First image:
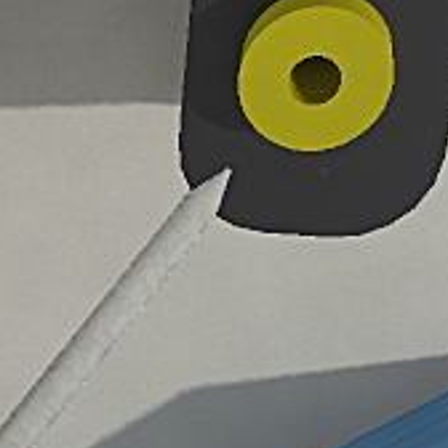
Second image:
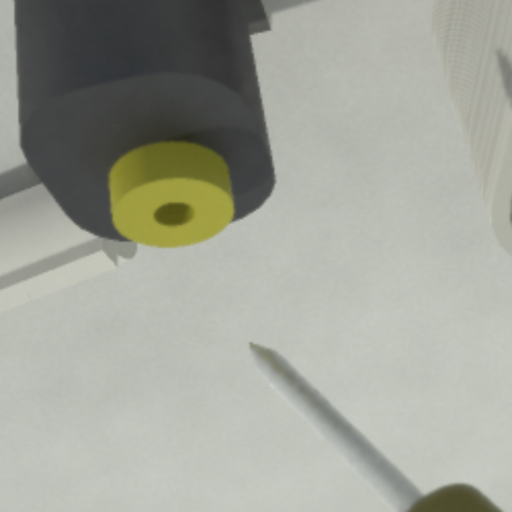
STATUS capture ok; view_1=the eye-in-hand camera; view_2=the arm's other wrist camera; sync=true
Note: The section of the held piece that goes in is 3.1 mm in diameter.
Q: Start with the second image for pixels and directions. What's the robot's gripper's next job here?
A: Swing the held piece's back end 19° left and 29° away from the camera, pivoting on its tip. Shift the held piece 6.4 mm left and 2.1 mm away from the camera. Then push it straight in.
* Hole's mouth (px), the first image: [314, 80]
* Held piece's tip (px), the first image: [228, 170]
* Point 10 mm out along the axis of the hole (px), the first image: [313, 120]
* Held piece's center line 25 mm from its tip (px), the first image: [64, 376]
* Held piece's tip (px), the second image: [250, 344]
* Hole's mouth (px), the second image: [174, 214]
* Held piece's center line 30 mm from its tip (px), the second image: [385, 479]
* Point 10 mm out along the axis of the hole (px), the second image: [182, 283]
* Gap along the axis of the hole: 20.6 mm
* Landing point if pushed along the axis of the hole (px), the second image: [228, 197]
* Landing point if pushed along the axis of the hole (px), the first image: [240, 84]
